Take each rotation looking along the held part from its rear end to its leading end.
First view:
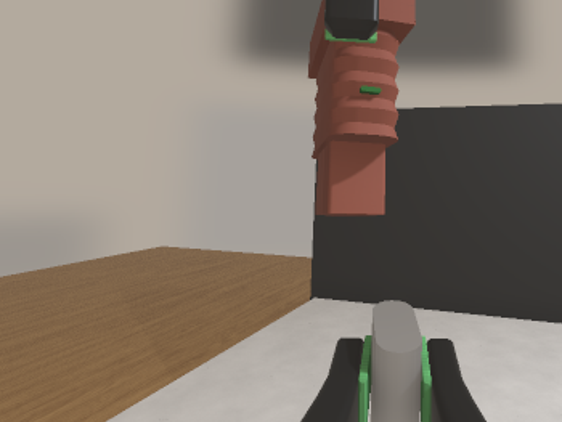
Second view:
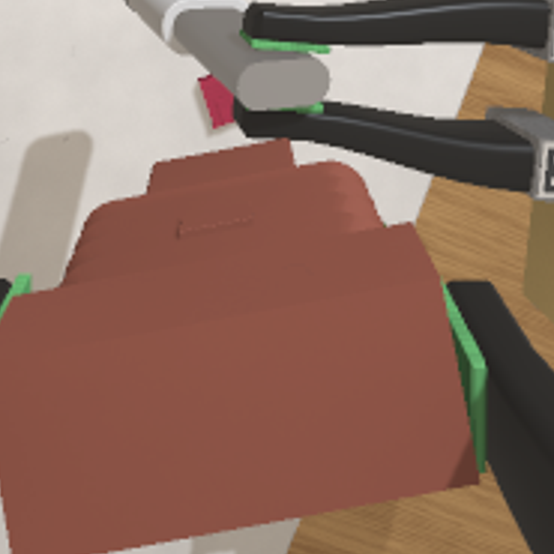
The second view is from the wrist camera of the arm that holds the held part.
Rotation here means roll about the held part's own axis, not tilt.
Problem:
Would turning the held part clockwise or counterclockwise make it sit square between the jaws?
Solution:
Clockwise
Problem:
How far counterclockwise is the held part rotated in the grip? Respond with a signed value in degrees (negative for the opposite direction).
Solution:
11
